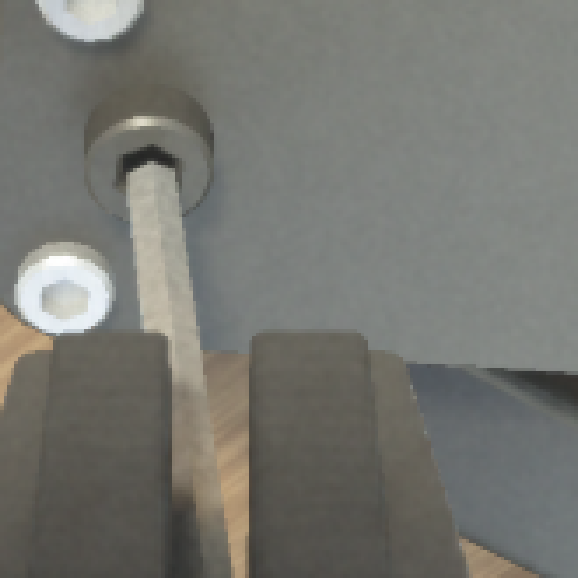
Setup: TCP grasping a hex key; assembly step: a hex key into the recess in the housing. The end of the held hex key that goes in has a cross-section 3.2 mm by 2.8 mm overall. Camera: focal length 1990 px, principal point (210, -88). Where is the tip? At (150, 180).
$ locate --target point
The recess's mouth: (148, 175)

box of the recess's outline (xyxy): [120, 150, 177, 199]
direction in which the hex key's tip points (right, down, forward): [-0.11, -0.55, 0.83]
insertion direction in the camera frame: [-0.03, -0.46, 0.88]
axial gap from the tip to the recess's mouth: 0 mm
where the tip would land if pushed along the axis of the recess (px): (150, 177)
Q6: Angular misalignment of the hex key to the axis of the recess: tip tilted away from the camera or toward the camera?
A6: toward
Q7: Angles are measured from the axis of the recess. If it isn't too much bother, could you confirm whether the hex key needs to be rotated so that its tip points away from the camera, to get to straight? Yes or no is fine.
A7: Yes
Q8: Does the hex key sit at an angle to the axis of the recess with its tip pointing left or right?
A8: left
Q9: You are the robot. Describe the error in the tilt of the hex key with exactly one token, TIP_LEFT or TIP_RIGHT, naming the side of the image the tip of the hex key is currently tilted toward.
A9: TIP_LEFT
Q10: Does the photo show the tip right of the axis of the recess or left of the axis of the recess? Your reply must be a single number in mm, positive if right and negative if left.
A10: 0
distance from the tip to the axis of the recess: 0 mm
